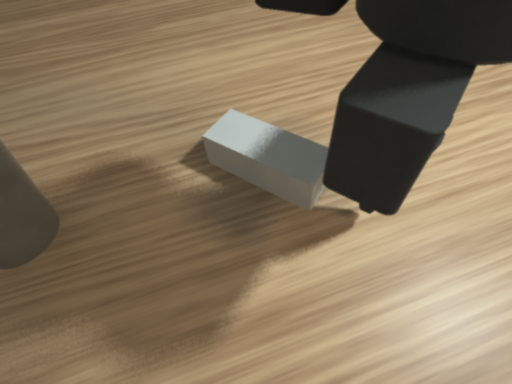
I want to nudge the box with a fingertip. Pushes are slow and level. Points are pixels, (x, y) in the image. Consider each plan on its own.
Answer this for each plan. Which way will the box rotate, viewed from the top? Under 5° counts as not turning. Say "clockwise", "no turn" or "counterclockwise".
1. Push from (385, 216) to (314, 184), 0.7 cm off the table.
no turn
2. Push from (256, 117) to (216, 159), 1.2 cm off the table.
counterclockwise
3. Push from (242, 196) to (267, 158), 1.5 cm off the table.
no turn
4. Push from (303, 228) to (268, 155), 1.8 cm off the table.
counterclockwise
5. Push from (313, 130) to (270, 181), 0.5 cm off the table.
clockwise
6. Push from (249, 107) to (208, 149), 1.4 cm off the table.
counterclockwise
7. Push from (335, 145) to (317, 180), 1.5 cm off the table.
clockwise
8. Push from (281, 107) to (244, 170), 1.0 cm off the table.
counterclockwise
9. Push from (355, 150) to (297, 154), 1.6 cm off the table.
clockwise
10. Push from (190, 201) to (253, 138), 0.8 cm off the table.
clockwise
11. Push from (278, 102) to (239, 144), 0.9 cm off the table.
counterclockwise
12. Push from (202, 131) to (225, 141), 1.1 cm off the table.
no turn
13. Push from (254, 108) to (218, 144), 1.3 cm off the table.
counterclockwise
